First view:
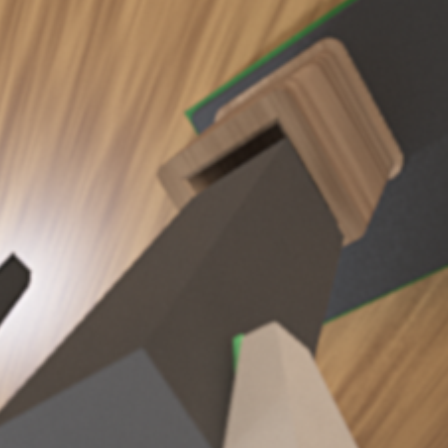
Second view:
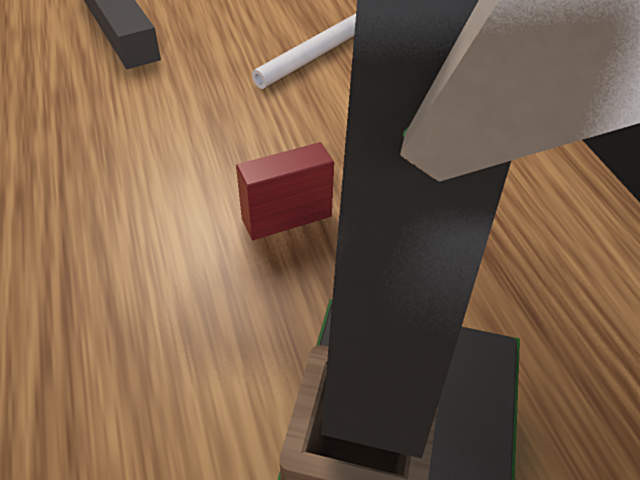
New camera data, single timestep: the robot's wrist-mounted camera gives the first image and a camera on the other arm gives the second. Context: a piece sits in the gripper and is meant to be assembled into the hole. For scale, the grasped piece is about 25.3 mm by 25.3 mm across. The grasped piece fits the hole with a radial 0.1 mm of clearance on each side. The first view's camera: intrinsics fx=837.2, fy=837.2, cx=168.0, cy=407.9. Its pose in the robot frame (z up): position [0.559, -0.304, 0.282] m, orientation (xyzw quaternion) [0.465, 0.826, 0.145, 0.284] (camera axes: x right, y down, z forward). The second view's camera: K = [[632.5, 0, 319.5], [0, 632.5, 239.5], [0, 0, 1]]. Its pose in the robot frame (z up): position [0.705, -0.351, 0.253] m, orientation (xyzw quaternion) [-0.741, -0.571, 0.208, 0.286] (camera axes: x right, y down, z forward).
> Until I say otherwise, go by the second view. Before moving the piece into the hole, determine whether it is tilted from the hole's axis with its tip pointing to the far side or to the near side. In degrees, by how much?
near side, 6.2°

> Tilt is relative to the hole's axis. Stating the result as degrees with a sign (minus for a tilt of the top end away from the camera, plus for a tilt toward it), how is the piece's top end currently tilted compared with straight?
-6.2°

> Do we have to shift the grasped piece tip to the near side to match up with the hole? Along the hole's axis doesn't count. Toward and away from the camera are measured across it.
yes

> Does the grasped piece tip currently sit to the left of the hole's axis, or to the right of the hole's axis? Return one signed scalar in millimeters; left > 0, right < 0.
-3.4

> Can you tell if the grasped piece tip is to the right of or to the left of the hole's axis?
right
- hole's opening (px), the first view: (258,201)
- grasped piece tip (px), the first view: (267,216)
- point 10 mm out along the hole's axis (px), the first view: (247,214)
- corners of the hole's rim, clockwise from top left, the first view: (185,180), (276,123), (333,222), (242,271)
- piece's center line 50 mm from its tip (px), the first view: (225,293)
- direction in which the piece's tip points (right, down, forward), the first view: [0.25, -0.46, 0.85]
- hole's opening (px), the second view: (363,416)
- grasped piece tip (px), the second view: (379,403)
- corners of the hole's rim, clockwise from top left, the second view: (328,365), (418,385), (404,474), (305,450)
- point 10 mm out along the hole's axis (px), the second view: (366,399)
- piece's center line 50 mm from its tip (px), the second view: (404,268)
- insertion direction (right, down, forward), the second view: [-0.02, 0.66, 0.75]
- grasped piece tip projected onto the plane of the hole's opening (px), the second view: (377,412)
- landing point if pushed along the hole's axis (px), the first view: (272,209)
